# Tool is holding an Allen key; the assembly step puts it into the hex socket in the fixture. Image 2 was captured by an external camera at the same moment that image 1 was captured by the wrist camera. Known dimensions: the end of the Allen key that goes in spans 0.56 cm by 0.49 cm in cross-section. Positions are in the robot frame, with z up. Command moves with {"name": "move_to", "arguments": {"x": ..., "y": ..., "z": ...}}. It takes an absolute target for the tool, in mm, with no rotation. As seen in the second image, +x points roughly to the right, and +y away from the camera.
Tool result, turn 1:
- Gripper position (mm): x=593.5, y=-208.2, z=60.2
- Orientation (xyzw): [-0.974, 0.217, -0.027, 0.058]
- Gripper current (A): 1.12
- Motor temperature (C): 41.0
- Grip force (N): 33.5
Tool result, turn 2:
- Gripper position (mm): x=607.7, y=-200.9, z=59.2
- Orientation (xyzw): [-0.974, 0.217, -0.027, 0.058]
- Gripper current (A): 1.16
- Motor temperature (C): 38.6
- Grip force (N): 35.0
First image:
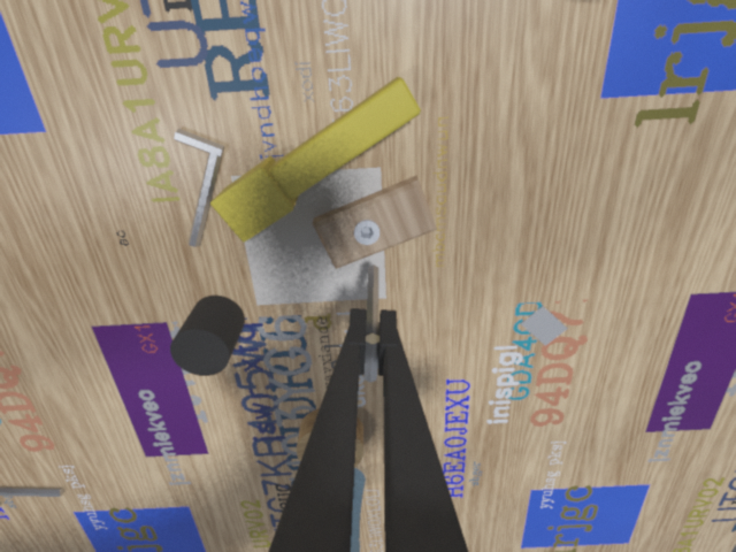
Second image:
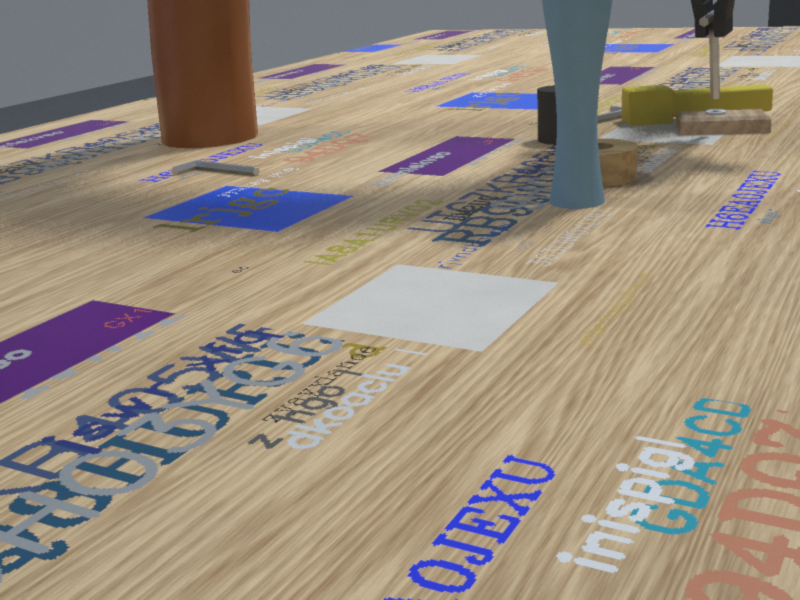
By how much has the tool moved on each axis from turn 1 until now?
x=14.2, y=7.3, z=-1.0
